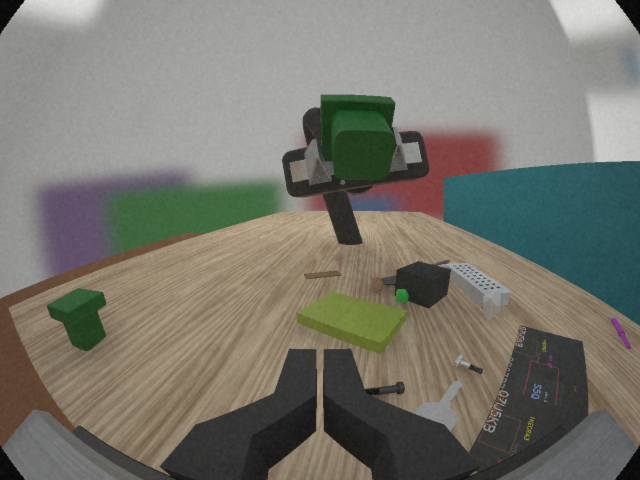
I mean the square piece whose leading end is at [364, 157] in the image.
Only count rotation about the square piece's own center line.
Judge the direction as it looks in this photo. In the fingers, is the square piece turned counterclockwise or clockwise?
Clockwise
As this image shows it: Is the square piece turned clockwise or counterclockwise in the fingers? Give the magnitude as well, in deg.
11.9 degrees clockwise
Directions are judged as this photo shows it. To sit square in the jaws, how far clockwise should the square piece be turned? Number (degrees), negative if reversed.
-11.9
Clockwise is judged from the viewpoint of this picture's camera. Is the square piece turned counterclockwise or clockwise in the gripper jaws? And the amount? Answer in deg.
11.9 degrees clockwise
